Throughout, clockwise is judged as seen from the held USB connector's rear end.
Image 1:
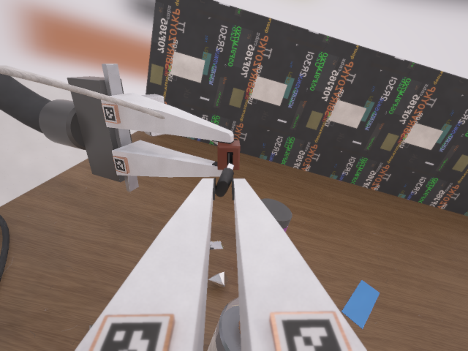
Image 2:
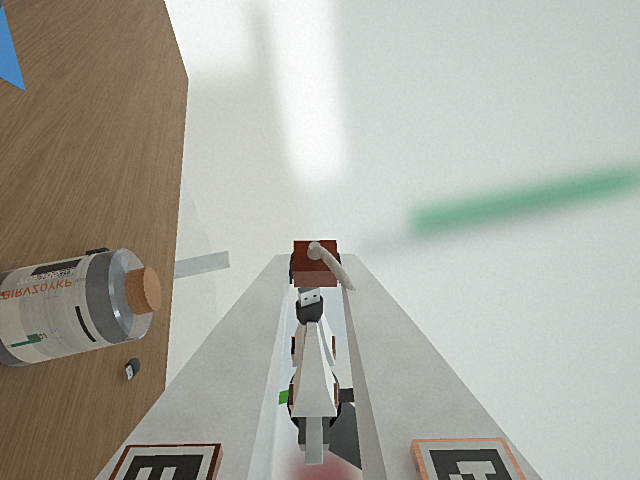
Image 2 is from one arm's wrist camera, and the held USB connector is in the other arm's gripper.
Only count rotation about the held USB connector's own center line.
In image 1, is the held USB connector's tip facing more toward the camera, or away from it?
away
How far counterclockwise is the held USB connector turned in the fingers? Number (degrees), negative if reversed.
-21
